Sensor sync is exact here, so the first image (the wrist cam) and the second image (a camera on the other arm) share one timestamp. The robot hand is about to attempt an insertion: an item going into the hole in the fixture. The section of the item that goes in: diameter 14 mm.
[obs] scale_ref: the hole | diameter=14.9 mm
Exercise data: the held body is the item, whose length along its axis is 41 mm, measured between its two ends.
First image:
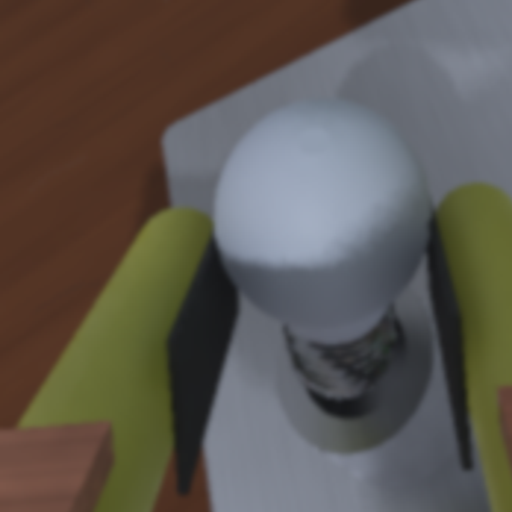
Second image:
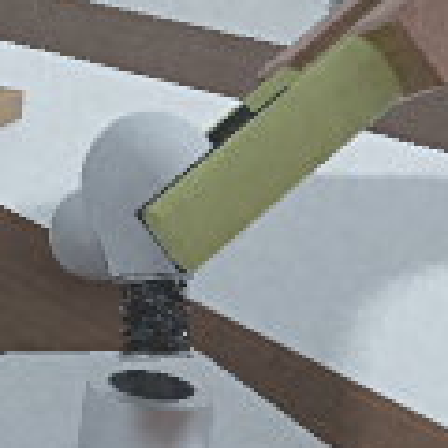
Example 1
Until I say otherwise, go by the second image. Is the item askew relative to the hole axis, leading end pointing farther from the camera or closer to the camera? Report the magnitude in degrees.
16° closer
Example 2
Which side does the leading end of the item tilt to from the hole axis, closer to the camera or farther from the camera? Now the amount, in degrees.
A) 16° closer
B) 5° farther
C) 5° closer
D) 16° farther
A
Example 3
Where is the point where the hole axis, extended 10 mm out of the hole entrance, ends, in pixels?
x=160, y=328
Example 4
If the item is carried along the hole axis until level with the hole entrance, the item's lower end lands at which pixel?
x=152, y=384
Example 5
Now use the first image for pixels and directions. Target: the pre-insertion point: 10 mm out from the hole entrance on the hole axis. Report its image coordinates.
x=323, y=328
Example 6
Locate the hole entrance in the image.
x=353, y=355
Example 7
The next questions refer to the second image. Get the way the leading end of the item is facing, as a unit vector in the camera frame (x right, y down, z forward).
[0.04, 0.99, 0.10]
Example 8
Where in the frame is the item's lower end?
x=156, y=358
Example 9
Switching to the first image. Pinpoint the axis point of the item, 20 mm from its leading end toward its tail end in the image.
x=330, y=256
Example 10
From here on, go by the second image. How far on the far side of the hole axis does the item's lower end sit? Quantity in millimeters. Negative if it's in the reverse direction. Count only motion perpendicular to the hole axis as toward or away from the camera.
0.4
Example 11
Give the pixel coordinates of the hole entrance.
x=152, y=385
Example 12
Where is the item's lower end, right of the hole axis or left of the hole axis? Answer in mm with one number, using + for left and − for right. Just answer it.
-0.1
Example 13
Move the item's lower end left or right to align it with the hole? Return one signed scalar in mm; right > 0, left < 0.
-0.1
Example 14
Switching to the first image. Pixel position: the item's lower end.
x=342, y=343
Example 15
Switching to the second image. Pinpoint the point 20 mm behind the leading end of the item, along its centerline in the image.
x=152, y=237
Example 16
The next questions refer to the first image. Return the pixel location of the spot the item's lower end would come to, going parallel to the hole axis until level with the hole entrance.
x=355, y=356
